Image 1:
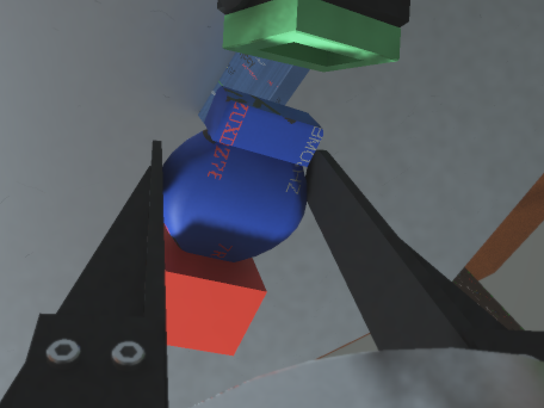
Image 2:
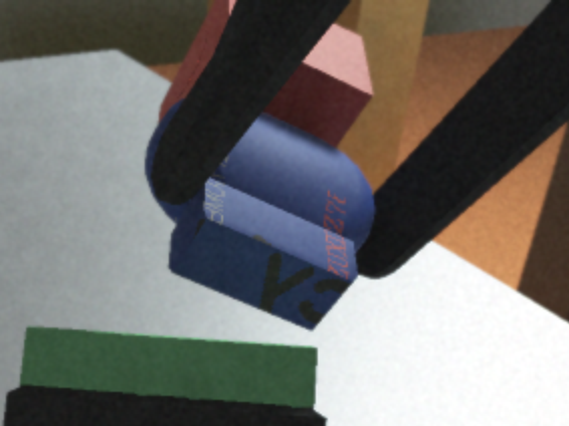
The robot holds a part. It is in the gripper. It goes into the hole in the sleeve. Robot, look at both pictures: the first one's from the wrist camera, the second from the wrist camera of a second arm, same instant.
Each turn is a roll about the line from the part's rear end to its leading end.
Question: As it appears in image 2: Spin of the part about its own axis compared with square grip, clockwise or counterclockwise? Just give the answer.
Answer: counterclockwise
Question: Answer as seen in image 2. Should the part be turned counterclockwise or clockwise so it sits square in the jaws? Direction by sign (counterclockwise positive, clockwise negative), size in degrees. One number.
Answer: -6
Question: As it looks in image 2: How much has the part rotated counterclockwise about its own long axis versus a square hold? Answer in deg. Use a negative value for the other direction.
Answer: 6
